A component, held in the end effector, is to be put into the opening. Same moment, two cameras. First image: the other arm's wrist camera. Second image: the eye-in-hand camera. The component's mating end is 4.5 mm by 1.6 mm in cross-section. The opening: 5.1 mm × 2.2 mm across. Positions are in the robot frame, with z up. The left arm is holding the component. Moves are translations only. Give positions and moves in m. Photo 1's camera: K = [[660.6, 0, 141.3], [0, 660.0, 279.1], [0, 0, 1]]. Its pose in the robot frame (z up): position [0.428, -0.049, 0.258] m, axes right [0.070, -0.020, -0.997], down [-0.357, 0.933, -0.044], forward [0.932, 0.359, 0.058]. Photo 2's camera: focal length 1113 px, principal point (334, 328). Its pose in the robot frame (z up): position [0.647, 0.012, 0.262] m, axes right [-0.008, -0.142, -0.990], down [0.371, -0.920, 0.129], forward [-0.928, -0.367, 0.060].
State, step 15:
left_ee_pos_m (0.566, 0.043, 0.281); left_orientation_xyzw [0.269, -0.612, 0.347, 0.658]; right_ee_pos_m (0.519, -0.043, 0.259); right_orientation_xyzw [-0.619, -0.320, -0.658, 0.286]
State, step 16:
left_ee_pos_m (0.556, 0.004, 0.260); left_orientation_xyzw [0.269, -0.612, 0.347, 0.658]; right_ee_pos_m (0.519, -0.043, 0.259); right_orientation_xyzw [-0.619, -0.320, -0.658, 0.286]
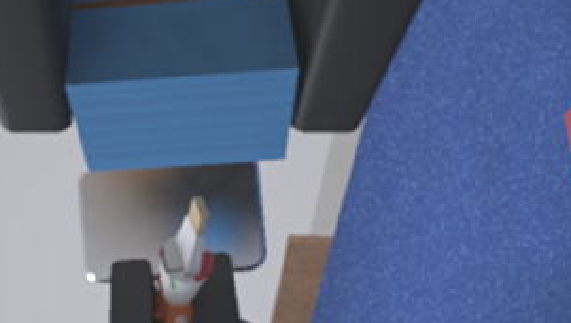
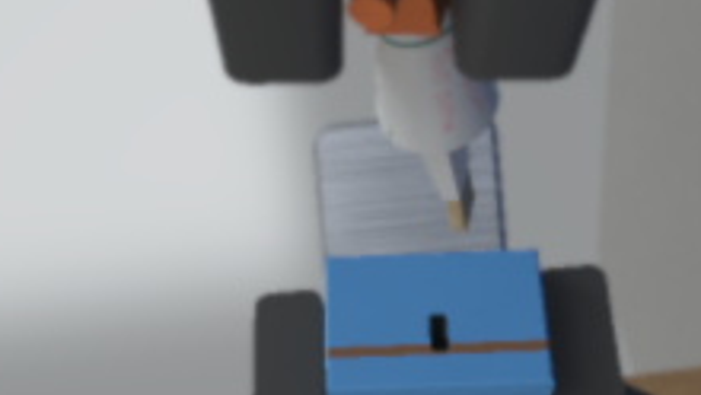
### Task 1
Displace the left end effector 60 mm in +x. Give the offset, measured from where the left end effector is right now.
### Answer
(0.060, 0.000, 0.000)
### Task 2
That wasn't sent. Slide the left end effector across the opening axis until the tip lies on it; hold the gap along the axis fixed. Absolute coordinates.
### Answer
(0.557, 0.004, 0.262)
